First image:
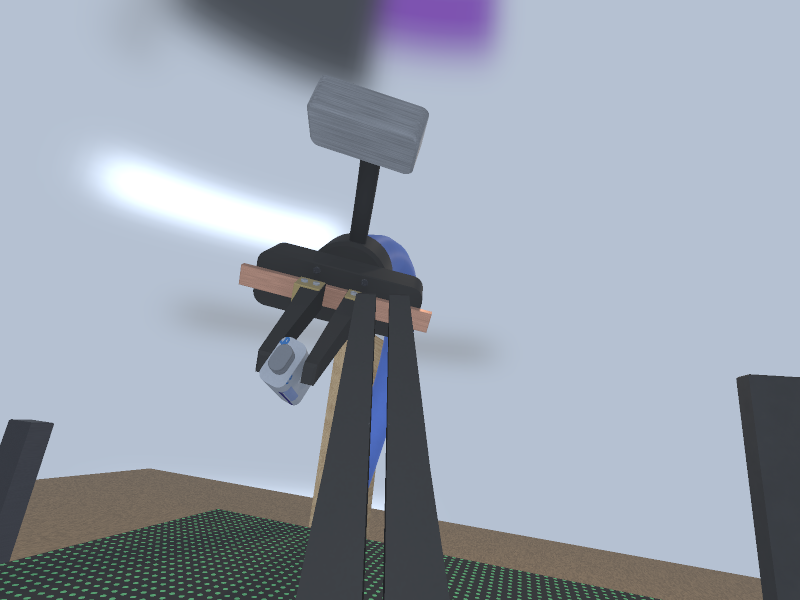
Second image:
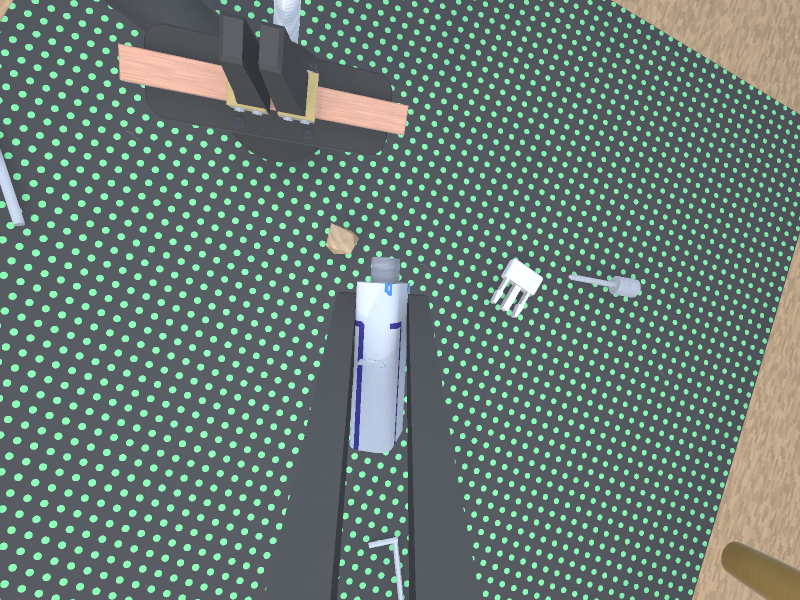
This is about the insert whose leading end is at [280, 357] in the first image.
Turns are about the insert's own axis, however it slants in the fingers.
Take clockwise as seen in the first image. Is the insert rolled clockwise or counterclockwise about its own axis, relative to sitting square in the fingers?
clockwise
